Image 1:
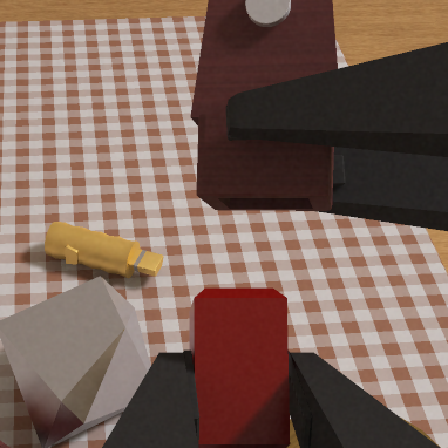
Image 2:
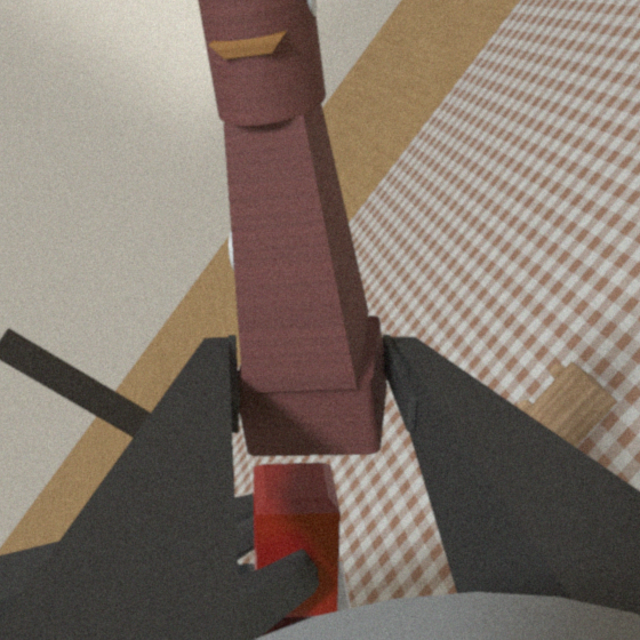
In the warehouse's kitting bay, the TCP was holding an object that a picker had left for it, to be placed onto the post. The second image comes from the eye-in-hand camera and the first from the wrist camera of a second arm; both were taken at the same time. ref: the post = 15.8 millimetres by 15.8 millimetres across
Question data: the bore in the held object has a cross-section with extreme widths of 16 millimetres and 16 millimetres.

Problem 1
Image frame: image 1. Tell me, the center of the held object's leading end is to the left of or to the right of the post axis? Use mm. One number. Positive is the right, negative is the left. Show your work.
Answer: Leading end at [266, 203], post at [235, 293]
Gap along the axis ≈ 17.6 mm
Pushed straight on, it lands at [268, 297]
Its miss has a component of 32.6 px to the right
Scale that way ≈ 5.59 px/mm
Offset = 32.6 / 5.59 = 5.8 mm
So: 5.8

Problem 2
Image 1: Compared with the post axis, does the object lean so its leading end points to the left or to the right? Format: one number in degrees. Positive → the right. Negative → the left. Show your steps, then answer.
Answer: Leading end at [266, 203]
30 mm back along its center line: [272, 40]
If it were straight, that would be at [264, 48]
The difference has a component of 7.7 px to the right
At about 5.42 px/mm, that's 7.7 / 5.42 = 1.4 mm
Its back end leans asin(1.4 / 30) = 3° that way, so its leading end points to the left
So: -3

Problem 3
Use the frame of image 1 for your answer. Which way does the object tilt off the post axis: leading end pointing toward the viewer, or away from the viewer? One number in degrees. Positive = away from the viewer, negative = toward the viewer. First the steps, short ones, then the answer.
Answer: Leading end at [266, 203]
30 mm back along its center line: [272, 40]
If it were straight, that would be at [264, 48]
The difference has a component of 9.8 px toward the viewer
At about 2.31 px/mm, that's 9.8 / 2.31 = 4.2 mm
Its back end leans asin(4.2 / 30) = 8° that way, so its leading end points away from the viewer
So: 8

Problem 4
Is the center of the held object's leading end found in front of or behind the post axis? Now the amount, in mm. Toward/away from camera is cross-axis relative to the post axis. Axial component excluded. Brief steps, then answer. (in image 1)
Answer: Image 1: leading end at [266, 203], post at [235, 293]
Image 2: leading end at [319, 418], post at [295, 480]
Let g be the gap along the axis, d the offset away from image 1's camera, and s the offset to the right in image 1
s ≈ 5.8 mm
In image 1 it looks 16.5 mm out along the axis: 0.99 g - 0.17 d = 16.5
In image 2 it looks 4.4 mm across the axis (right is positive): 1.0 d - 0.04 s = 4.4
Solving: g = 17.5 mm, d = 4.6 mm
So: Behind, 4.6 mm

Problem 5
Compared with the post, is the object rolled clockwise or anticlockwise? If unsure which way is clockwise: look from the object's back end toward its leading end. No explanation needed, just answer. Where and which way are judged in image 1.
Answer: Clockwise

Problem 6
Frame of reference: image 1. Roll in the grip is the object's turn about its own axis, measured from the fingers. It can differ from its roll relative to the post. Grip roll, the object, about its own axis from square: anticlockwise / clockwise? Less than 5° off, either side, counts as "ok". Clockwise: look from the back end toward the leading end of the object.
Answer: Clockwise
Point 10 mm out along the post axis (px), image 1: [235, 238]
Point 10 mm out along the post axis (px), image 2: [295, 436]
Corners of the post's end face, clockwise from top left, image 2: [263, 463], [322, 462], [328, 497], [266, 499]
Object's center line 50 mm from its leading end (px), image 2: [279, 150]
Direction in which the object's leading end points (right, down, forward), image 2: [0.17, 0.89, 0.43]
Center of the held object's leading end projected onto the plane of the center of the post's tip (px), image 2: [318, 499]
